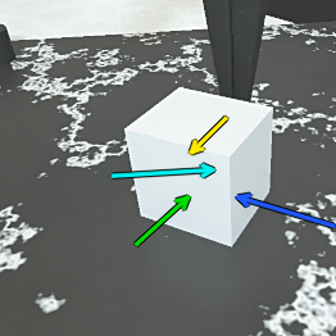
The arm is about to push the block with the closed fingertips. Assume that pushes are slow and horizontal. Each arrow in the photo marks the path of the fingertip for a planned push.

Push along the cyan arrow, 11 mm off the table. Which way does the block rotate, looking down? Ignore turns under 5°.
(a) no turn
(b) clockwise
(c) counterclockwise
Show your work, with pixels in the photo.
The push goes from [113, 175] to [212, 169].
In the photo, it goes mostly right.
The center of mass is at [204, 163]. Projected to the push's height, it's at [205, 184].
The push's line passes above the center of mass.
Pushing right, above the center of mass, turns it clockwise.
Answer: b
